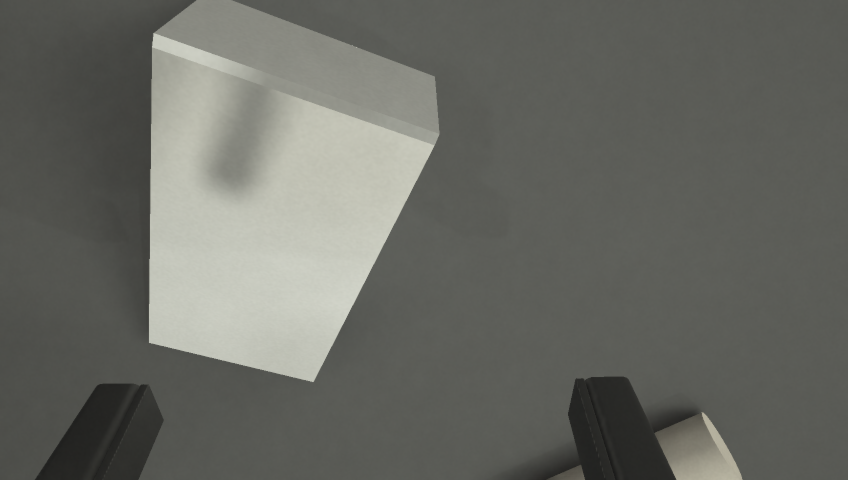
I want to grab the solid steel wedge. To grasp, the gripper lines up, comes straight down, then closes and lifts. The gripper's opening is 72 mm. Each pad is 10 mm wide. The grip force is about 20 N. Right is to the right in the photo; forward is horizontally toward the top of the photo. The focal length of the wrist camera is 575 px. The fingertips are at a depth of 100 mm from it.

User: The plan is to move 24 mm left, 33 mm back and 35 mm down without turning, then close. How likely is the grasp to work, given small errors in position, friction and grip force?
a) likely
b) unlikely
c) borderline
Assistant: b

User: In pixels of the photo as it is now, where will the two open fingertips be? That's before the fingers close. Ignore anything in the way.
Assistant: [146, 376] and [427, 372]
